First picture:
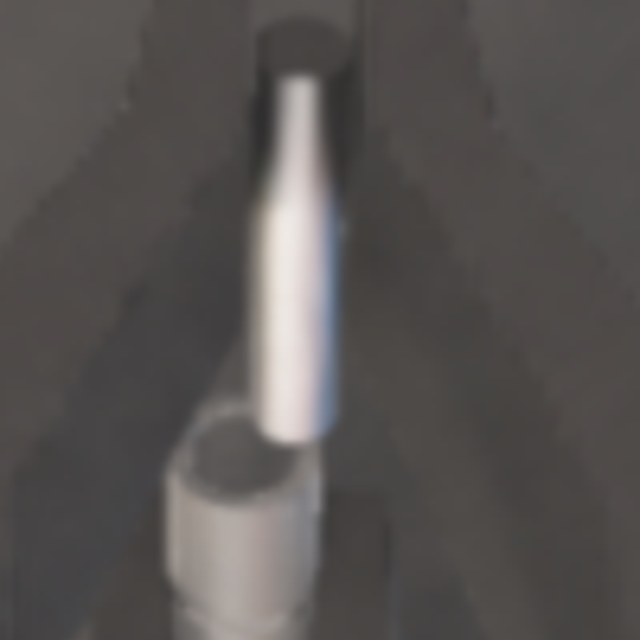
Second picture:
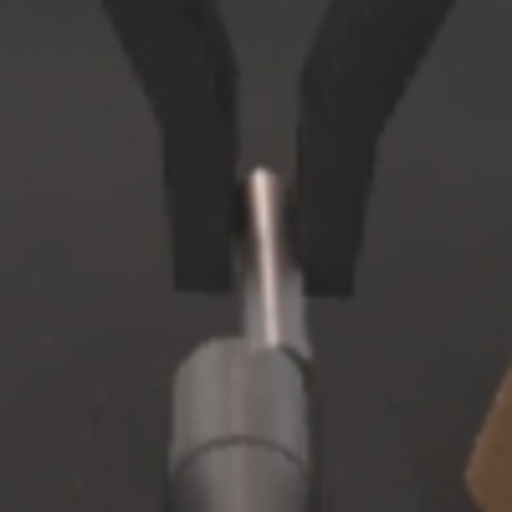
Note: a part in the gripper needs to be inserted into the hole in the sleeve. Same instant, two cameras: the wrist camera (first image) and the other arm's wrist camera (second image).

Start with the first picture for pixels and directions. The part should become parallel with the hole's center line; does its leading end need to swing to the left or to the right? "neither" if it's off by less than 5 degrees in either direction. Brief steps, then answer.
Leading end at [293, 408]
30 mm back along its center line: [299, 152]
If it were straight, that would be at [301, 153]
The difference has a component of 2.8 px to the left
At about 12.98 px/mm, that's 2.8 / 12.98 = 0.2 mm
Its rear end leans asin(0.2 / 30) = 0° that way
Answer: neither
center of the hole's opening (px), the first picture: [244, 449]
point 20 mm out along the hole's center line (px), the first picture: [246, 292]
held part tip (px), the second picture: [276, 373]
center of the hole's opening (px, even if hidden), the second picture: [238, 391]
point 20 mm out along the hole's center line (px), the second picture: [235, 293]
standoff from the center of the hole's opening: 4.8 mm
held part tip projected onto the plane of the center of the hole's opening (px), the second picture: [277, 398]
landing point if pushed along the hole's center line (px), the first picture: [292, 443]
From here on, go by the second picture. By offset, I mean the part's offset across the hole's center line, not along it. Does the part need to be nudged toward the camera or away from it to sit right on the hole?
Toward it
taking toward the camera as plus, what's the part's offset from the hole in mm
-1.1 mm
